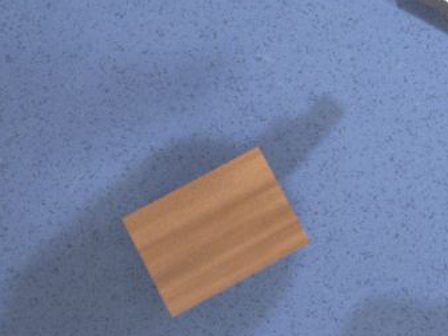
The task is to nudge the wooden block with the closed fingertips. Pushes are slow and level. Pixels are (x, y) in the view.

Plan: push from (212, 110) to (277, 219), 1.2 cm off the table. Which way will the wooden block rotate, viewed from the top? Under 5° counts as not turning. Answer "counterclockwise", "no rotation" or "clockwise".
clockwise
